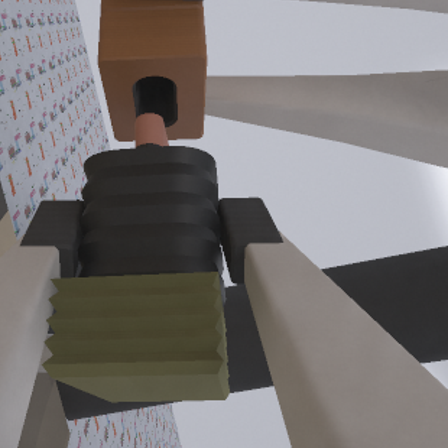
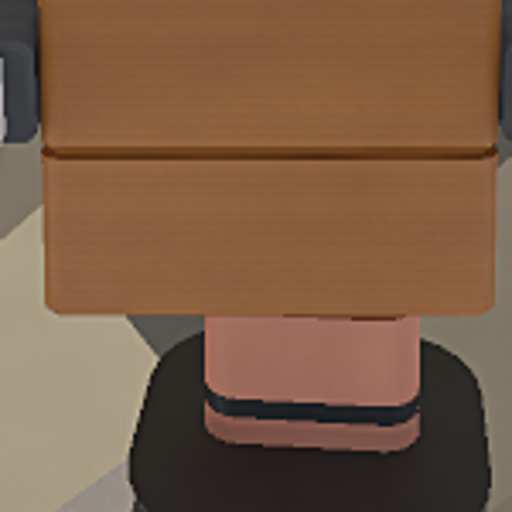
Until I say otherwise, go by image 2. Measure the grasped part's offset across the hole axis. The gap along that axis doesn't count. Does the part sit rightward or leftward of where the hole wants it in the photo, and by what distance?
Rightward, 3 mm
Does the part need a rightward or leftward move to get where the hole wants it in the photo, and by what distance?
Leftward, 3 mm
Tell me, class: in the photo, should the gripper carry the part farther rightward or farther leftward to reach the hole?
It should carry it farther leftward.
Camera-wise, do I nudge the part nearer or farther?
nearer
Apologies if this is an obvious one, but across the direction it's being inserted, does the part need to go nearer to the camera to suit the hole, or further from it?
nearer
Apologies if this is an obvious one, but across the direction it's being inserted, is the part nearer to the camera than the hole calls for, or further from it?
further
